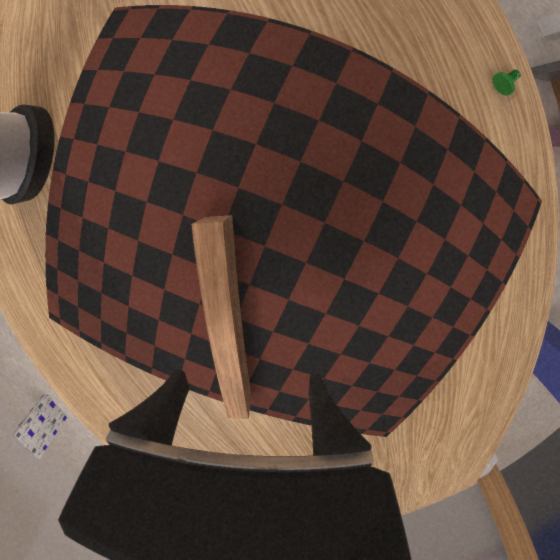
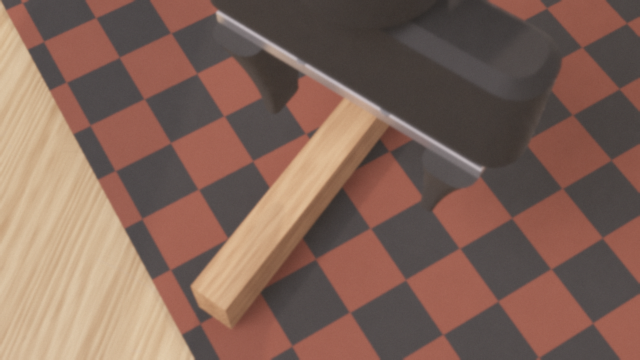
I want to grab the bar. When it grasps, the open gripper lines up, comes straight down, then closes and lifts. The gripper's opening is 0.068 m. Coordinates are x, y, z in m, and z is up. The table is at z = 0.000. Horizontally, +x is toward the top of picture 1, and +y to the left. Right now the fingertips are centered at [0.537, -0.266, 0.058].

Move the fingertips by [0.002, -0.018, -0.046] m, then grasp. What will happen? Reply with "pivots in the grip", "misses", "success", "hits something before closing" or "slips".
hits something before closing
